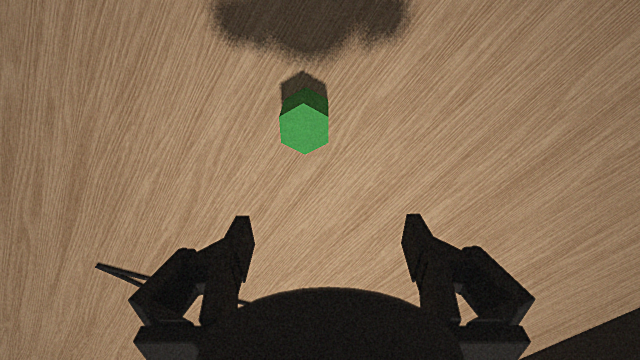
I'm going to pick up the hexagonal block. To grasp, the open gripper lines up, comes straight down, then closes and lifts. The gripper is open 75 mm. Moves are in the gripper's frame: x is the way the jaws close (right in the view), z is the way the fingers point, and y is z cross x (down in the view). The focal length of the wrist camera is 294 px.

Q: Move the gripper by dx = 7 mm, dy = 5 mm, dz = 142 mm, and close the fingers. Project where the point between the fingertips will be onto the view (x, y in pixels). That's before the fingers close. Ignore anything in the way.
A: (334, 121)

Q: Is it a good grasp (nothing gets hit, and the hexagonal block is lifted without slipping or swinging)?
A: No

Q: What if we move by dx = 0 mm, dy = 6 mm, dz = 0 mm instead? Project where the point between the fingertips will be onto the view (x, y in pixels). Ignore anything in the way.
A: (327, 237)

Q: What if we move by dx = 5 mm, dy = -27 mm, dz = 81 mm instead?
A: (334, 113)

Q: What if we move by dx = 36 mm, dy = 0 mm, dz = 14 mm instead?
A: (395, 209)

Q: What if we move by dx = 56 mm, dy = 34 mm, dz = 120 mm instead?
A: (389, 161)
